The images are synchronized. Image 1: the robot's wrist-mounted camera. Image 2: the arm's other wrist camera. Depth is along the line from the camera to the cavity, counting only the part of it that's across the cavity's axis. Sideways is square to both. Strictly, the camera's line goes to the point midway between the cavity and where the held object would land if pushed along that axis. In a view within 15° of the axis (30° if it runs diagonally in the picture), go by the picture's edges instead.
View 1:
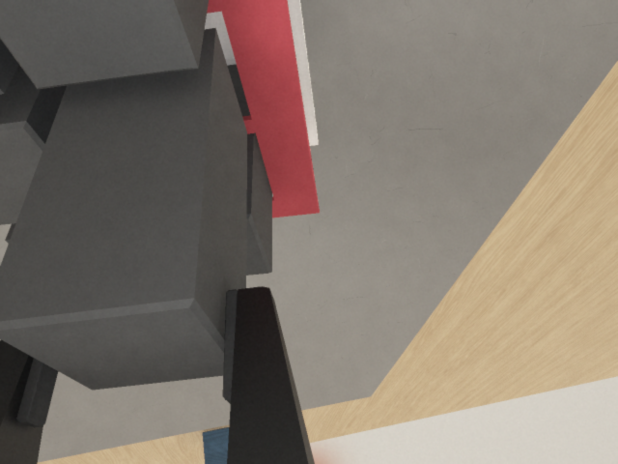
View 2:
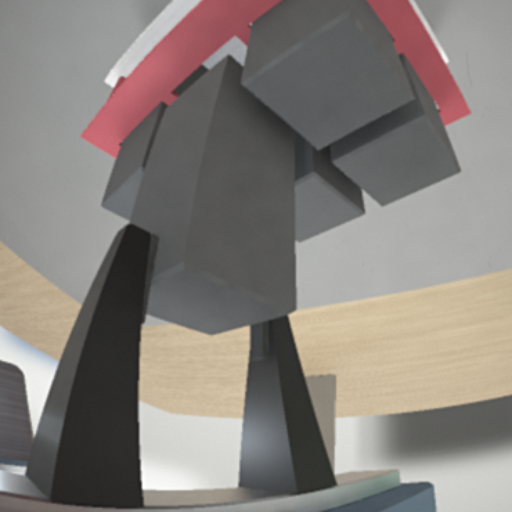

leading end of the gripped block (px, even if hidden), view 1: [173, 92]
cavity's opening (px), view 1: [178, 79]
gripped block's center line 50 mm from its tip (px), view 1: [146, 267]
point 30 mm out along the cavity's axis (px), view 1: [161, 165]
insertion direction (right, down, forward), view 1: [-0.04, -0.82, 0.57]
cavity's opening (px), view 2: [234, 93]
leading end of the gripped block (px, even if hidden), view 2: [229, 108]
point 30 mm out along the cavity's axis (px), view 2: [224, 160]
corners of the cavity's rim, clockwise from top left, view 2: [170, 92], [235, 35], [301, 96], [235, 140]
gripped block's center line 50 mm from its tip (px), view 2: [207, 244]
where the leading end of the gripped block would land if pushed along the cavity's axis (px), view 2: [232, 95]
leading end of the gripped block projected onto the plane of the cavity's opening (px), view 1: [176, 75]

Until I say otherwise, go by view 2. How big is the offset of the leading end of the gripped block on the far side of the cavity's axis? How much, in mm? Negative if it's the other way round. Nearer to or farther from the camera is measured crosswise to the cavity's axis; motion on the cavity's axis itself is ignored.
1.0

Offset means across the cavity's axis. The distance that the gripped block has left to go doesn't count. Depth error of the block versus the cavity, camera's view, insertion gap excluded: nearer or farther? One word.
farther

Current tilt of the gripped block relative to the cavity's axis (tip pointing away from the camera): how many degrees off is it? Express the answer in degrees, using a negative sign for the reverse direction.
1

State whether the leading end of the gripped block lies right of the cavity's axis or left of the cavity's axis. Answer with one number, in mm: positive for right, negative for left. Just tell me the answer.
-0.8

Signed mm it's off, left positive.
0.8 mm
